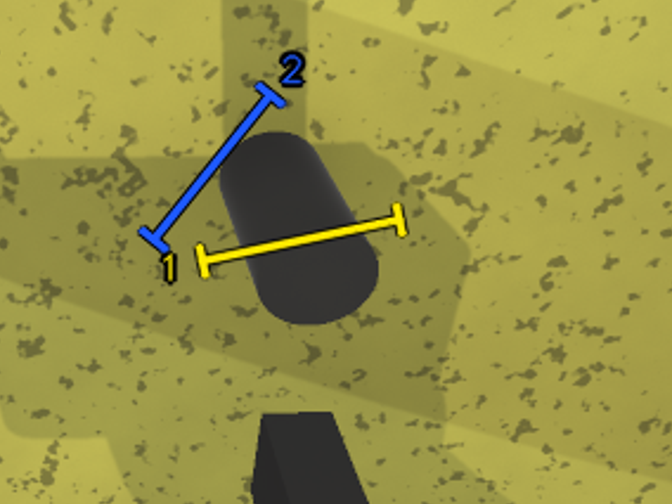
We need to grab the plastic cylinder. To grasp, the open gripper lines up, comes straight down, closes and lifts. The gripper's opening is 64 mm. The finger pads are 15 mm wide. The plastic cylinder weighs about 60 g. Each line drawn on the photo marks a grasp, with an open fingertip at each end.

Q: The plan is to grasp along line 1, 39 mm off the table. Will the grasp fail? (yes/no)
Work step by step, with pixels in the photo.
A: Open fingertips: [202, 261] and [399, 219]
Way in: clear.
The fingers overlap it by 23 mm from their tips.
Width at the pads: 36 mm
Once gripped, the pads press on it head-on.
Weight: about 60 g
Center of mass: [291, 222], 2 mm horizontally from the middle of where it's gripped
The pads can hold that.
Answer: no
